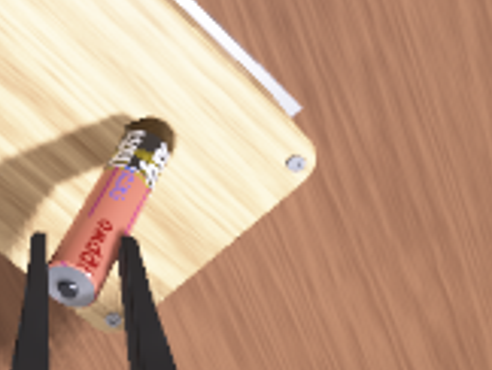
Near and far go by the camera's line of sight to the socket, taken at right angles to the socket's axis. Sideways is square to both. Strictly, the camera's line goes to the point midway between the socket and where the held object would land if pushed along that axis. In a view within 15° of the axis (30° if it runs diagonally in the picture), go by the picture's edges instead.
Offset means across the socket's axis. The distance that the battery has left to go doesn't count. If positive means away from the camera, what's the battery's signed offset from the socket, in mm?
-3.9 mm
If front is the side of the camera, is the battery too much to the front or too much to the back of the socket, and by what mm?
Too much to the front, 3.9 mm.
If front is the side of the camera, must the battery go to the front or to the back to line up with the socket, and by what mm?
To the back, 3.9 mm.
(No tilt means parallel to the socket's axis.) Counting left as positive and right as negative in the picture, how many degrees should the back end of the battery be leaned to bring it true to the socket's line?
-26.1°
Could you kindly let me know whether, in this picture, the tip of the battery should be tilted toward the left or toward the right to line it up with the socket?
The tip should be tilted toward the left.
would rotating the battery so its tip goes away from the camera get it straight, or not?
yes
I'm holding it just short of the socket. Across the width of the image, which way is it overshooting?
To the left.
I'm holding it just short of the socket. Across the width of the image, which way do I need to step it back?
To the right.
